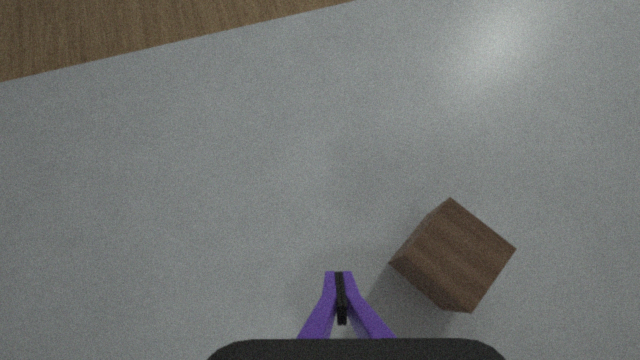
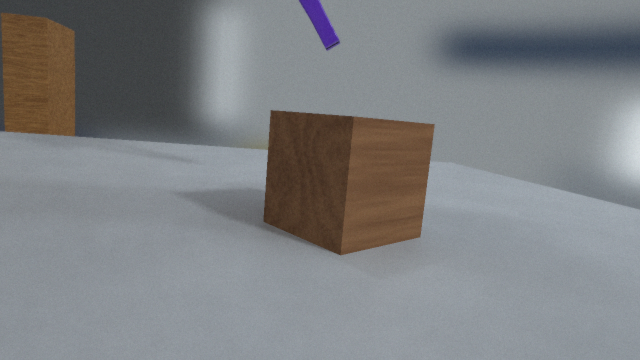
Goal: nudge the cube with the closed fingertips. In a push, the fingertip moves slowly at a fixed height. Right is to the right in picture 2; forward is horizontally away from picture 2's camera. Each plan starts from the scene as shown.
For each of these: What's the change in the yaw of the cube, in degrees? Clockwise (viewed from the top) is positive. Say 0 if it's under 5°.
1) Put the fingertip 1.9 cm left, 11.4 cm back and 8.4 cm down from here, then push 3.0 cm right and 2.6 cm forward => -12
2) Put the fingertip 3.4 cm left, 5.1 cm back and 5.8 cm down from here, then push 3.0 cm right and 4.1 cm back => -35
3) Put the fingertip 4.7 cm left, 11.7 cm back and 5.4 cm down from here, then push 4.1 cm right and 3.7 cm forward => 19
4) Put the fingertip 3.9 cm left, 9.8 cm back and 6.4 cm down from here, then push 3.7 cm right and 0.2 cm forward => -11
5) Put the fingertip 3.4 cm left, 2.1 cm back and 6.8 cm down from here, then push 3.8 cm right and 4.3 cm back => 7
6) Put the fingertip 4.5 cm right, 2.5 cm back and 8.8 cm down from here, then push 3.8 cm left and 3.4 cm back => -47
